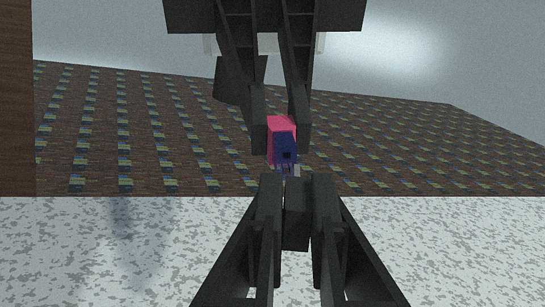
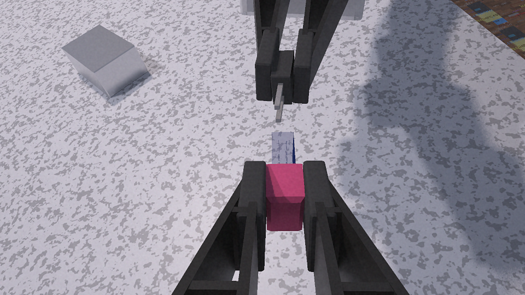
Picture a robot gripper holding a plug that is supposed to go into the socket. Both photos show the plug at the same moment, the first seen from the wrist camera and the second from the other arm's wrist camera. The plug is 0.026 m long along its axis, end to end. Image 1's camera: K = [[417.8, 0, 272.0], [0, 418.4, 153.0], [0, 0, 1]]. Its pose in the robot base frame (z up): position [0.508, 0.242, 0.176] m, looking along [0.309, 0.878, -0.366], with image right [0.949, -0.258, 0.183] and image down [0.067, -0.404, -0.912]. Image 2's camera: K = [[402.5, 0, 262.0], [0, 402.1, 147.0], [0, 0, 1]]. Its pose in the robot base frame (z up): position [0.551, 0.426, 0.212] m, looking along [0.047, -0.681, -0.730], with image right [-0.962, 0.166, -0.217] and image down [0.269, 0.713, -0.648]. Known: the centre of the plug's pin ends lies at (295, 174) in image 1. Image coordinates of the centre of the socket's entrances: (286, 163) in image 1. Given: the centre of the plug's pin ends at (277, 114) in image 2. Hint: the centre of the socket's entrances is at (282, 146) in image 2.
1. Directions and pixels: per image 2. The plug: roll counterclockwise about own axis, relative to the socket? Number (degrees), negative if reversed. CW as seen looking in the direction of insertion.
-4
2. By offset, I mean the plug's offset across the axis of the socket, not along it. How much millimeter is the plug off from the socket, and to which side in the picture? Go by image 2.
1.1 mm to the left
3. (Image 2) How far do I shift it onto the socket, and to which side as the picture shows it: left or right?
1.1 mm to the right
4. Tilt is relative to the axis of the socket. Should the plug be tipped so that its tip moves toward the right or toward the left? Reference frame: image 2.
Its tip should move toward the right.
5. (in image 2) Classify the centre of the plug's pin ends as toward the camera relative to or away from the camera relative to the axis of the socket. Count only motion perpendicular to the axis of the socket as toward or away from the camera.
toward
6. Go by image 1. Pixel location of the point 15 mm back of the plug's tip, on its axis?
(296, 204)
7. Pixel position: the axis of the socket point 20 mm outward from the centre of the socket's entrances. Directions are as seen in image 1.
(296, 198)
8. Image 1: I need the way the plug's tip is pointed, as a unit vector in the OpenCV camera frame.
[0.04, -0.43, 0.90]
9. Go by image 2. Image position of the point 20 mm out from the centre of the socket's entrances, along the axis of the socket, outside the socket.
(280, 100)
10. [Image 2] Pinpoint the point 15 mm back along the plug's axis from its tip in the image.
(282, 83)
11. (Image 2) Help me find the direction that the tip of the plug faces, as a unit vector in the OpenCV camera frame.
[-0.14, 0.72, -0.69]
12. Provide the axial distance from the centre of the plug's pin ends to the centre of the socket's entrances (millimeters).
11.1
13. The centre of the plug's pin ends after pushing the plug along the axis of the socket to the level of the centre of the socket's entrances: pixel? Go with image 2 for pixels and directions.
(278, 140)
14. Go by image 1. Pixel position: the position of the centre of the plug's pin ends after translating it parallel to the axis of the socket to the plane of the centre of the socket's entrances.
(290, 157)
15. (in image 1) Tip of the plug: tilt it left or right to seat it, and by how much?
Left by 7°
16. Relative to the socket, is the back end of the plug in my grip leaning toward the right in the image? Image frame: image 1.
No
